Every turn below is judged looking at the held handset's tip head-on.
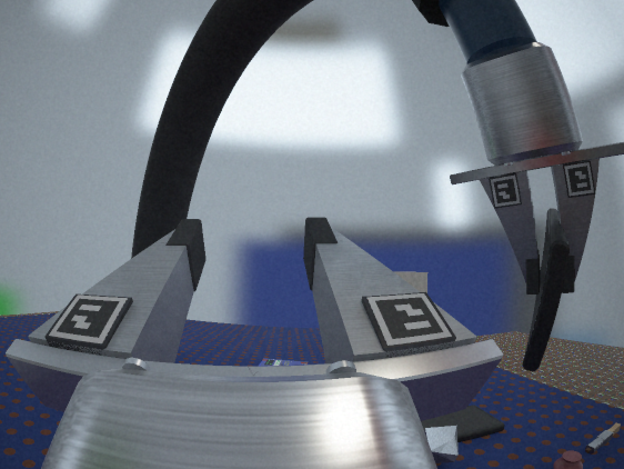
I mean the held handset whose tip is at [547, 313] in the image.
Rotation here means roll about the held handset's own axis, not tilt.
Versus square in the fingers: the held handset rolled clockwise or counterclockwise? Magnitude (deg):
clockwise, 12°
